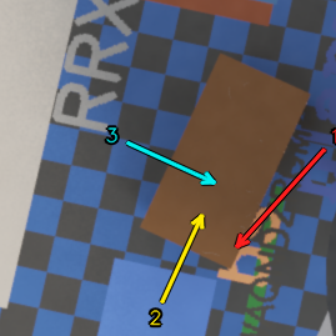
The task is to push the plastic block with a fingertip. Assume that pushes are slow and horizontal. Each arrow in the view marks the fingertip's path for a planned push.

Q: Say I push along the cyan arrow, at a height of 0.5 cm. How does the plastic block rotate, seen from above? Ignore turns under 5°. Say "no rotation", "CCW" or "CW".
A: CCW
